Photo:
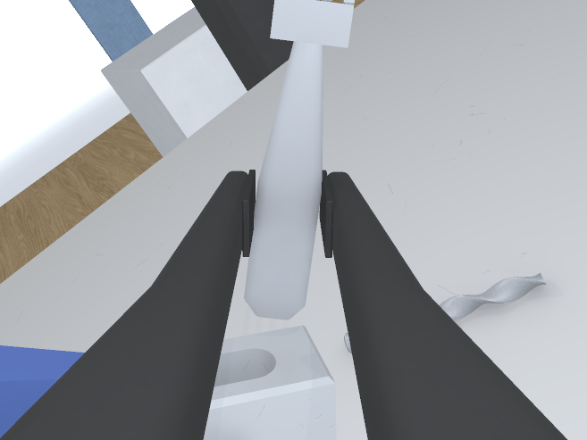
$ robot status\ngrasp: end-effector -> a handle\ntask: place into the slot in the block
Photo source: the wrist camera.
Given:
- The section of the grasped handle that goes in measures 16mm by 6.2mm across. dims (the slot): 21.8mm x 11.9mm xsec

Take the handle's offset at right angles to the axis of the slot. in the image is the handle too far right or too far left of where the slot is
too far right
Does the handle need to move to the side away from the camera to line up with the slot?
No
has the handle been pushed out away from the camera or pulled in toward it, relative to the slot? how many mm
pushed out away from the camera, 8.0 mm
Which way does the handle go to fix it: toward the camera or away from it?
Toward the camera, 8.0 mm.
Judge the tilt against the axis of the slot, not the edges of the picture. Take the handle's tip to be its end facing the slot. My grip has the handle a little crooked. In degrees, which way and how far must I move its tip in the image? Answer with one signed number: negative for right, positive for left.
-9°
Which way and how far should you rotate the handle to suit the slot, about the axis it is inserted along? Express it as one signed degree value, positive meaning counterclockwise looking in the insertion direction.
+14°
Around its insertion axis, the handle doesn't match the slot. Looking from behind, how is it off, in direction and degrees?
Clockwise by 14°
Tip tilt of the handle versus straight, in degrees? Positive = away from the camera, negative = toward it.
-2°
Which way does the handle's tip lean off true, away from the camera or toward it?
Toward
